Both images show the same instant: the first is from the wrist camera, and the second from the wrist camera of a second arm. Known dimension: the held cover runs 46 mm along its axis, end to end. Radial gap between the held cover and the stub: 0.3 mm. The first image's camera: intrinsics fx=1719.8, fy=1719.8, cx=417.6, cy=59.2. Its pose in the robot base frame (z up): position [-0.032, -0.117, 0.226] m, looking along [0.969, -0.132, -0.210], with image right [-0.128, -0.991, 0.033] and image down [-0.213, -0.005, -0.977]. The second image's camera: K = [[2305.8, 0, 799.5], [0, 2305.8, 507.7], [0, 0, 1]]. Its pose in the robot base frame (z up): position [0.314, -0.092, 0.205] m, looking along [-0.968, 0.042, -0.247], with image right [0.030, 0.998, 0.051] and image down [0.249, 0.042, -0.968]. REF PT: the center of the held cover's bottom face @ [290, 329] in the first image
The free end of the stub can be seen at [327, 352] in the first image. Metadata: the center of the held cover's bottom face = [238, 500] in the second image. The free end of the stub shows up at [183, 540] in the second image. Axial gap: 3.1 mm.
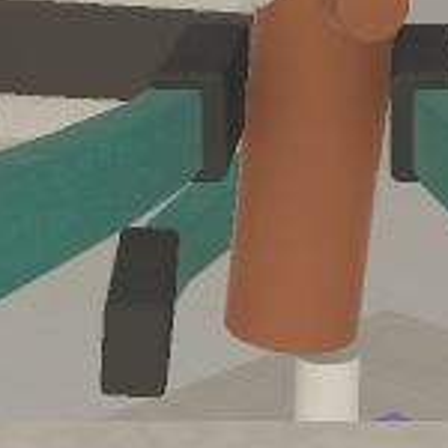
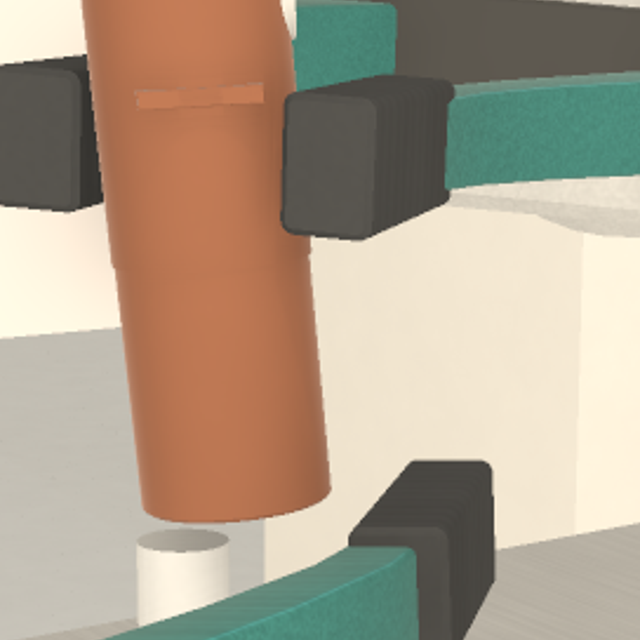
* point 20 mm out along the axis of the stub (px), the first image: [331, 173]
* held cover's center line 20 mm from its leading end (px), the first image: [311, 147]
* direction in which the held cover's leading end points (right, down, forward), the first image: [-0.12, 0.97, 0.20]
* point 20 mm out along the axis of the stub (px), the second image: [178, 284]
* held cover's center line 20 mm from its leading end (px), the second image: [211, 243]
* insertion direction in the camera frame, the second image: [-0.05, 0.97, 0.25]
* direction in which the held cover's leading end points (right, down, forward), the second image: [0.04, 0.97, 0.25]
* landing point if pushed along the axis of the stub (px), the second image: [238, 539]
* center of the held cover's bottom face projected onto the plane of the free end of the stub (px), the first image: [290, 356]
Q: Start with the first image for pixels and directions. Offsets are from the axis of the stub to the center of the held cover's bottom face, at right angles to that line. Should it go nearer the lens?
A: No
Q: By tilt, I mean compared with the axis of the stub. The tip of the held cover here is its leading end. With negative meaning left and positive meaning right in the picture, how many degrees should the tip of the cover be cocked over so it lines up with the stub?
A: 5.2°
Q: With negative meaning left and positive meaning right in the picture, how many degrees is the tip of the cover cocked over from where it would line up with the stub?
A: -5.2°
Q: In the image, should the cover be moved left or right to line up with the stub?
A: Right
